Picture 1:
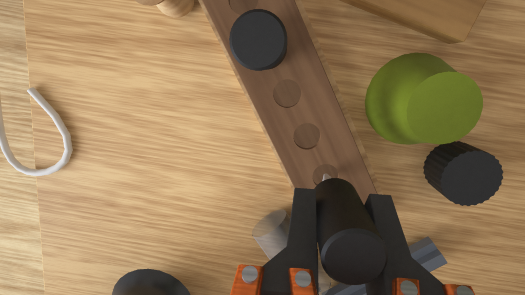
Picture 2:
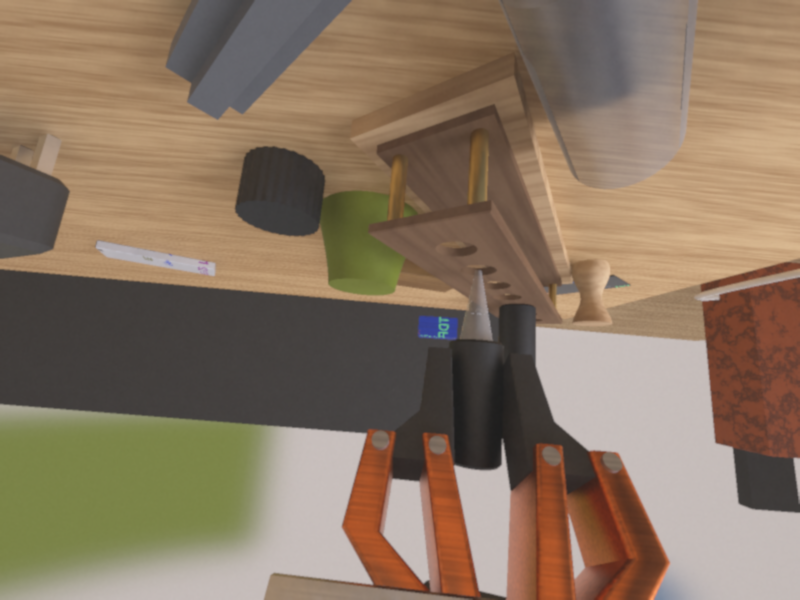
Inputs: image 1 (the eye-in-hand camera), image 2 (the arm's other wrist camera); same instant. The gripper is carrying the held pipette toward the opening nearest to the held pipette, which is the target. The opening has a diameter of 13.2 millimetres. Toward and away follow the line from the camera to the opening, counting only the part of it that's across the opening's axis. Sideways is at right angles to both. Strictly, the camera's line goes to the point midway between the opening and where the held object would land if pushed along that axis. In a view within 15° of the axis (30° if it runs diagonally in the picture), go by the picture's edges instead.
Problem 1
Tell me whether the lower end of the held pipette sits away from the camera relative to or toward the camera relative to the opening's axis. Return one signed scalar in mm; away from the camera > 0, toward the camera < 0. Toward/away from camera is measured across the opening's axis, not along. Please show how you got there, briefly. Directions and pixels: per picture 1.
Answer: Picture 1: tip at (325, 175), opening at (325, 176)
Picture 2: tip at (478, 271), opening at (478, 270)
Let g be the gap along the axis, d the offset away from picture 1's camera, and s the offset to the right in picture 1
s ≈ 0.2 mm
In picture 1 it looks -0.5 mm out along the axis: 0.37 g + 0.93 d = -0.5
In picture 2 it looks 0.3 mm out along the axis: 0.95 g - 0.29 d + 0.07 s = 0.3
Solving: g = 0.1 mm, d = -0.6 mm
Answer: -0.6
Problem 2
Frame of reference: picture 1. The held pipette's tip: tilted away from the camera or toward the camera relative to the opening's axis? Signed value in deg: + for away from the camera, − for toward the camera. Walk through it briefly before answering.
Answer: Tip at (325, 175)
50 mm back along its center line: (343, 228)
If it were straight, that would be at (344, 226)
The difference has a component of 1.6 px away from the camera
At about 2.66 px/mm, that's 1.6 / 2.66 = 0.6 mm
Its tail end leans asin(0.6 / 50) = 1° that way, so its tip points toward the camera
Answer: -1
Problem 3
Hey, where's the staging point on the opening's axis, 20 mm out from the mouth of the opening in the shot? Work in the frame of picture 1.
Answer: (331, 192)
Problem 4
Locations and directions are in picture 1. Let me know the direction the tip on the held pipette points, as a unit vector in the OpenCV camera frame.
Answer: [0.07, -0.28, 0.96]
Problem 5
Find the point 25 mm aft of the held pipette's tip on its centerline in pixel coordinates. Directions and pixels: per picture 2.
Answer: (476, 337)
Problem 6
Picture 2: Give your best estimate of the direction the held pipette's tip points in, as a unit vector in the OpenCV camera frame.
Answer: [0.08, -0.98, 0.20]
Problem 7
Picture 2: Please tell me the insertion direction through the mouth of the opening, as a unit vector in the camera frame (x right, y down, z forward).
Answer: [0.08, -0.98, 0.18]
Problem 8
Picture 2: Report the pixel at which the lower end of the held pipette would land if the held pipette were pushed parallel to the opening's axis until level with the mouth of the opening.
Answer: (478, 270)
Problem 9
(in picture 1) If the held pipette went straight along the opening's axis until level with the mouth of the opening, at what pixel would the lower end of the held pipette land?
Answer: (325, 175)
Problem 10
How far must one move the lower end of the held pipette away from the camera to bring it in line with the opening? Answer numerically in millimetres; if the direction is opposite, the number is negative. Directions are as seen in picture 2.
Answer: -0.6
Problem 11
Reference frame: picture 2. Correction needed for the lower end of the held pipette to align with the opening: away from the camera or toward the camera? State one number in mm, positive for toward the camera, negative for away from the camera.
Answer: 0.6
